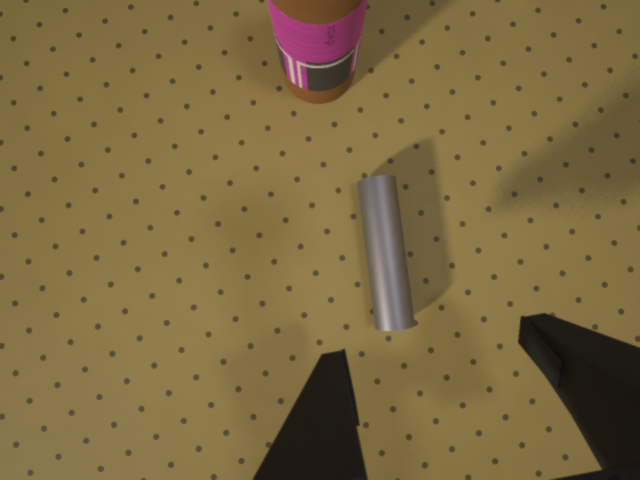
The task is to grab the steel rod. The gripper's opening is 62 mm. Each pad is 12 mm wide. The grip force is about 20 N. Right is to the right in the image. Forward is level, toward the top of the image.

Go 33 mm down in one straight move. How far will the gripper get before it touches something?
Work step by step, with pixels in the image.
Path of the gripper's tip: [433, 345] to [410, 328]
Height above the table: 57 mm to 24 mm
Nothing is in the way.
Answer: All the way
